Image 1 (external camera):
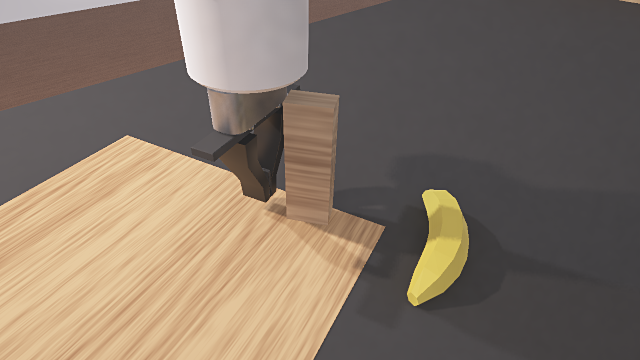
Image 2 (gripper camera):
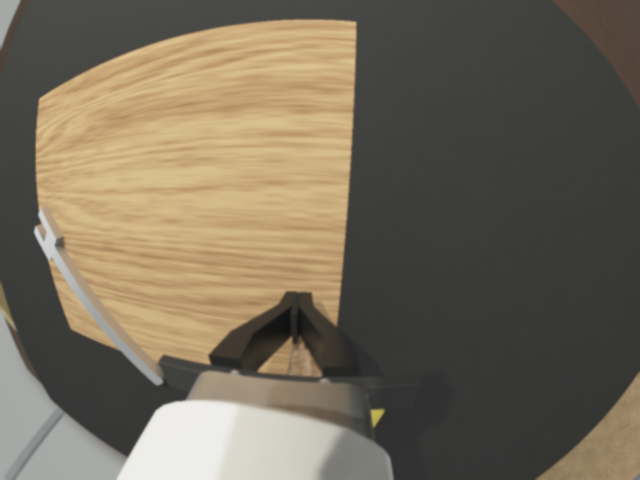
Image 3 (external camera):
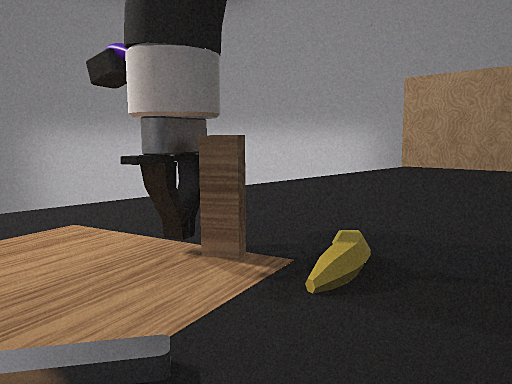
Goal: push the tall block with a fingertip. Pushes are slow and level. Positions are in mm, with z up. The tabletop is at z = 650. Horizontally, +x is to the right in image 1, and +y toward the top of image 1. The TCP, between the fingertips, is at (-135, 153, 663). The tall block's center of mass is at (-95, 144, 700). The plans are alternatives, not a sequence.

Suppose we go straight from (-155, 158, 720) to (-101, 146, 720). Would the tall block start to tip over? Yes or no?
Yes

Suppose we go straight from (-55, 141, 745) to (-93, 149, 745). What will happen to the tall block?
It starts to tip over.

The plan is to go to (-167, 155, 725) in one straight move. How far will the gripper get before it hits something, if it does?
All the way

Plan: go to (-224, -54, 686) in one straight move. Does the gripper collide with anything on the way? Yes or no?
No
